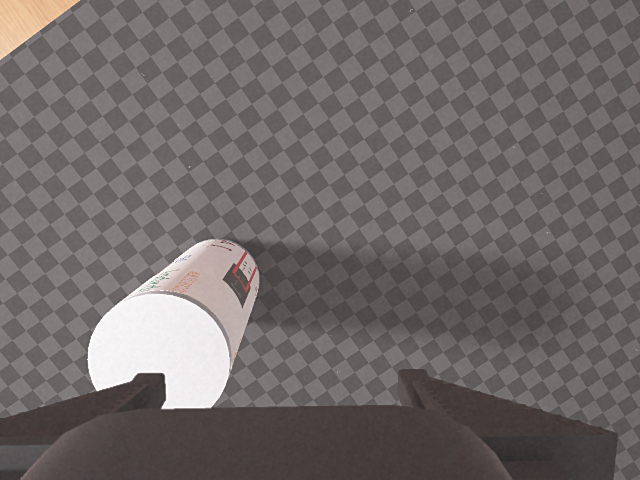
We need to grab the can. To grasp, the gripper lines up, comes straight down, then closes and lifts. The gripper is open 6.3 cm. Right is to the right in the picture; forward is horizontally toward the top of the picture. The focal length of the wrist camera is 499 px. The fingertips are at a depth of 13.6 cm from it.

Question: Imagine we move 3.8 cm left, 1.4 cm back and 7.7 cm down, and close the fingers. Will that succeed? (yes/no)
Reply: no

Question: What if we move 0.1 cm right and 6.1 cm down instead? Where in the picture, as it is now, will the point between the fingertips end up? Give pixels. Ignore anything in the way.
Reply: (292, 316)

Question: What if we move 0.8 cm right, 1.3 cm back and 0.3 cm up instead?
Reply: (313, 433)

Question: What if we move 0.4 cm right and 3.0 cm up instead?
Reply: (295, 447)

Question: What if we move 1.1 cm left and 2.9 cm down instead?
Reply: (253, 348)

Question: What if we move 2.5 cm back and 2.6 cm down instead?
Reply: (286, 420)

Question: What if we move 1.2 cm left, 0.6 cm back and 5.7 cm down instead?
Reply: (258, 336)

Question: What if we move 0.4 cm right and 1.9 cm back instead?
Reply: (297, 450)
